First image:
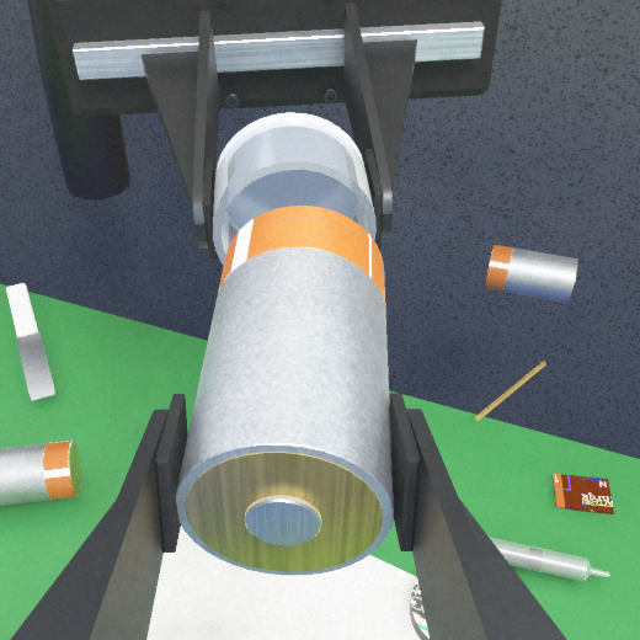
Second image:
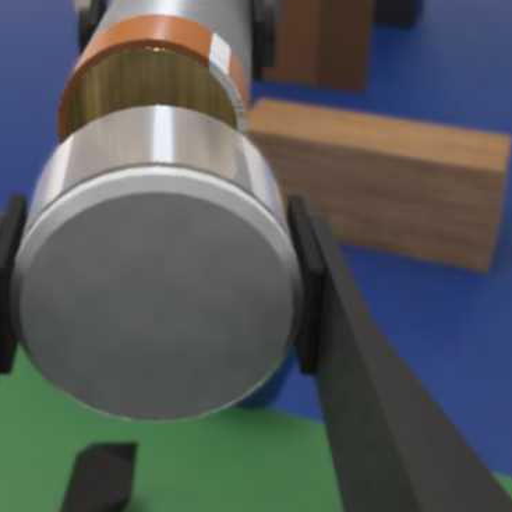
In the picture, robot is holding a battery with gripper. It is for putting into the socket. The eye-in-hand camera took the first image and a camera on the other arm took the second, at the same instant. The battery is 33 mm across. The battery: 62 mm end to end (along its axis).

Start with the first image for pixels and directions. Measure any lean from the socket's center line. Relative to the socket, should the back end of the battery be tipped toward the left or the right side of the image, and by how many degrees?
Toward the right side, 6 degrees
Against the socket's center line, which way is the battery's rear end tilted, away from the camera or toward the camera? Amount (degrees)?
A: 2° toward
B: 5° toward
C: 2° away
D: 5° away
A
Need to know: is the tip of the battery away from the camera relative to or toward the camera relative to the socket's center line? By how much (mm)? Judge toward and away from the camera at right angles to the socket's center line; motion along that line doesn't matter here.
Toward, 5.6 mm
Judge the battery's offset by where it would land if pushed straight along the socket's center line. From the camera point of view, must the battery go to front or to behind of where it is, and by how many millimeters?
To behind, 5.6 mm
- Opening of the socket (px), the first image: [294, 234]
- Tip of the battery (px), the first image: [304, 273]
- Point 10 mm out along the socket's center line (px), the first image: [296, 260]
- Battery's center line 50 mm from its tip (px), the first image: [288, 460]
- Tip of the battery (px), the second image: [151, 130]
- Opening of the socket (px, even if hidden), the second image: [157, 221]
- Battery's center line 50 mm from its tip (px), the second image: [177, 38]
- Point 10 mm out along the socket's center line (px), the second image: [157, 191]
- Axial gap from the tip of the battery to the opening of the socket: 21.9 mm
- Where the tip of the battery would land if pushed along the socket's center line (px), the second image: [150, 188]
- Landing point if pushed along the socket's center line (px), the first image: [298, 213]
